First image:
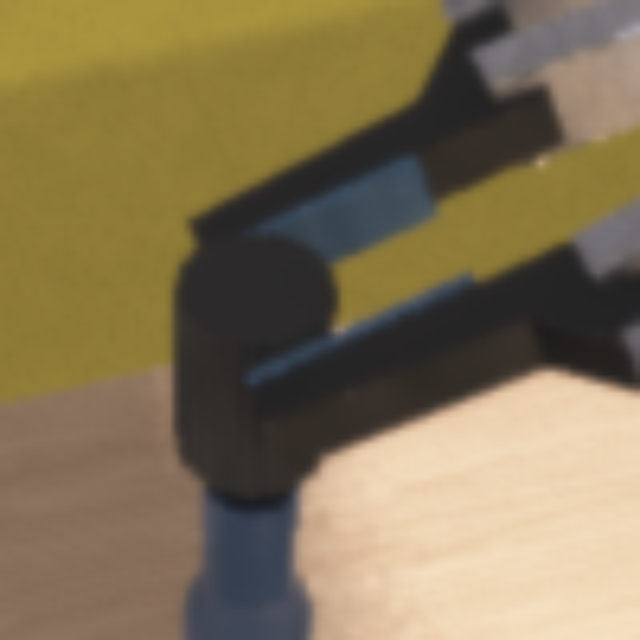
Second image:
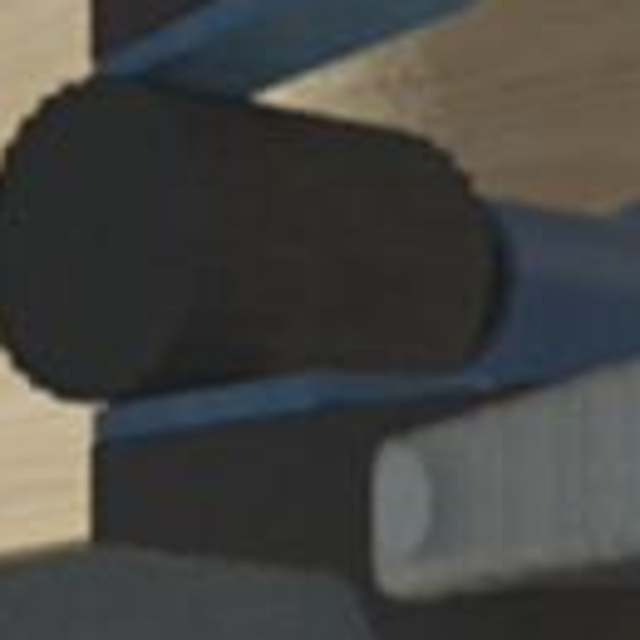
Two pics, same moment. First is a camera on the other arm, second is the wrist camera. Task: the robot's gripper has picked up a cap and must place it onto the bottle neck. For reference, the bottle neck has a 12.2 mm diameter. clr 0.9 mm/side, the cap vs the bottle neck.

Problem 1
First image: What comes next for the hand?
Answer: It's lined up and straight, so guide it straight on.
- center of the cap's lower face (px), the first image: (252, 440)
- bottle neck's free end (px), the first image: (251, 478)
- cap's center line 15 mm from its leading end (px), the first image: (254, 350)
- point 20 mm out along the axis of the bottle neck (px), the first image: (253, 361)
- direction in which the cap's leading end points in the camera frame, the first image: [0.00, 0.66, 0.75]
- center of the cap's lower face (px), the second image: (372, 276)
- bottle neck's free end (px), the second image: (441, 283)
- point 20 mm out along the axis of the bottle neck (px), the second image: (230, 256)
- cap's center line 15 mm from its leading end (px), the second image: (208, 255)
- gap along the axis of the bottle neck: 6.9 mm
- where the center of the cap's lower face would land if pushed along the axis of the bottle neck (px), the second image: (441, 285)
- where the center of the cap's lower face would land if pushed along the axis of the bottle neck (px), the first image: (251, 479)
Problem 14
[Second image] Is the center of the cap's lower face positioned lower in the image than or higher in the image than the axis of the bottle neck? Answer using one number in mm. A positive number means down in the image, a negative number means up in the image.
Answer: 0.1
